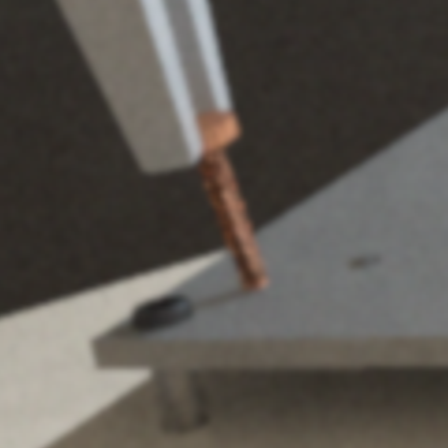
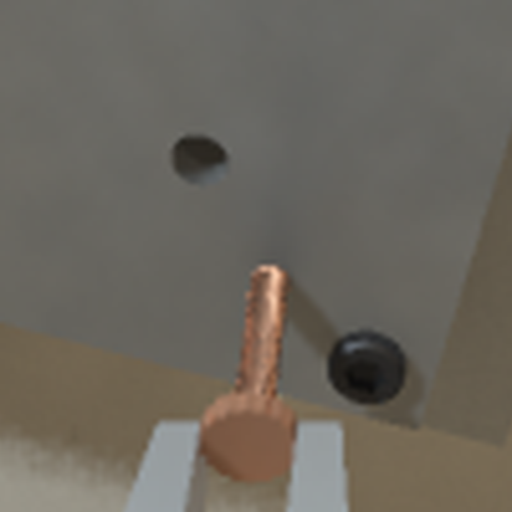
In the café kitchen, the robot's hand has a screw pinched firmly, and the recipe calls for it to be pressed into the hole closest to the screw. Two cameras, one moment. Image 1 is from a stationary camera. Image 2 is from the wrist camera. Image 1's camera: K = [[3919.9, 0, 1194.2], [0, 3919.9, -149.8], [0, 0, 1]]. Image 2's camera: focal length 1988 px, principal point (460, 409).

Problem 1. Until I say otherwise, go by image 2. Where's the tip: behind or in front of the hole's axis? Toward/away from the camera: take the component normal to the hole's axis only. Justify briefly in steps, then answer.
Image 2: tip at (270, 279), hole at (199, 160)
Image 1: tip at (255, 285), hole at (360, 262)
Let g be the gap along the axis, d the offset away from image 2's camera, and s the offset to the right in image 2
s ≈ 8.1 mm
In image 2 it looks 6.5 mm out along the axis: 0.53 g + 0.84 d - 0.04 s = 6.5
In image 1 it looks 0.0 mm out along the axis: 0.96 g + 0.19 d - 0.22 s = 0.0
Solving: g = 0.3 mm, d = 7.9 mm
Answer: behind
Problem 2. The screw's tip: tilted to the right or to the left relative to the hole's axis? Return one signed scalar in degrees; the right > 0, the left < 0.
-6
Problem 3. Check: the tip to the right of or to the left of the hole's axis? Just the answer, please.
right
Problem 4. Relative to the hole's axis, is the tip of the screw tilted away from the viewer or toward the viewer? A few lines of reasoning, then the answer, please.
Tip at (270, 279)
10 mm back along its center line: (259, 362)
If it were straight, that would be at (248, 352)
The difference has a component of 6.8 px away from the viewer
At about 10.67 px/mm, that's 6.8 / 10.67 = 0.6 mm
Its back end leans asin(0.6 / 10) = 3° that way, so its tip points toward the viewer
Answer: toward
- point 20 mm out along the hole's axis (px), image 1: (325, 87)
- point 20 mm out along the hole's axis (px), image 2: (142, 307)
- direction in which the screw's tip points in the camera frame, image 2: [0.01, -0.67, 0.74]
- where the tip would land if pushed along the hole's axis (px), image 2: (271, 277)
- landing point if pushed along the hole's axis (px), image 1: (256, 288)
